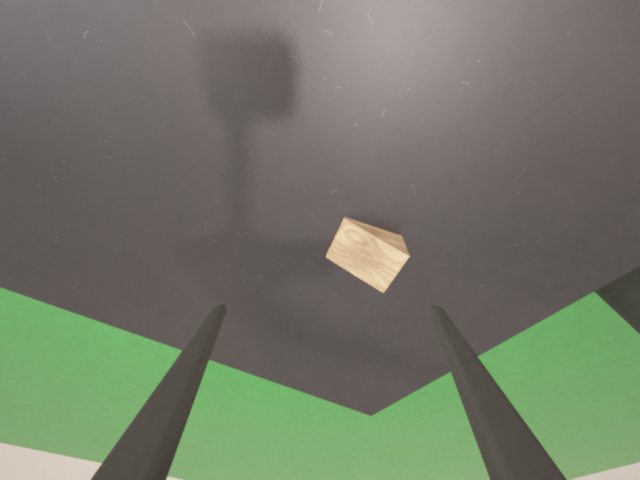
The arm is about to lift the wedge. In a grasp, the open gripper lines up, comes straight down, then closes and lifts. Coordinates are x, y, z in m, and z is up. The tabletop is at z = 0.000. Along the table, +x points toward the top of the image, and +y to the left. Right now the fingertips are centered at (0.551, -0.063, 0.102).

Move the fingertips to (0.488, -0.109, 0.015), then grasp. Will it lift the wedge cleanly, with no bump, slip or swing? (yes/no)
no

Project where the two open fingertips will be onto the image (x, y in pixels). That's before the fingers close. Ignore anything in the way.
(318, 281) and (435, 281)
